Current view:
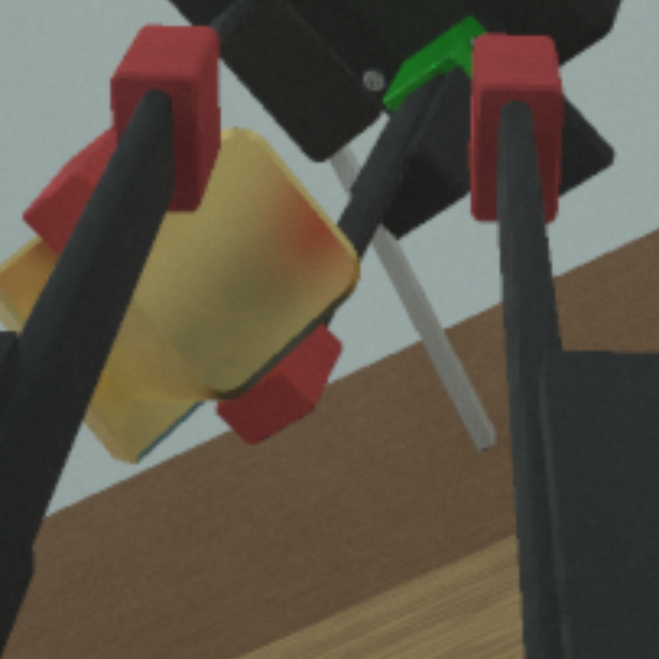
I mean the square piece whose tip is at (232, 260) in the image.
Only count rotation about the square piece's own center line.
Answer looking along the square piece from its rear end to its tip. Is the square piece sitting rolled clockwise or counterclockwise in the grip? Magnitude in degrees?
Counterclockwise, 6°
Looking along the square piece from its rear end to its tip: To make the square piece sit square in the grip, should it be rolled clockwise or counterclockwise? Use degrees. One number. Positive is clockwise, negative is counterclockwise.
6
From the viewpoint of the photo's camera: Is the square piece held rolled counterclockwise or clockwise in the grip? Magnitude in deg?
Clockwise, 6°
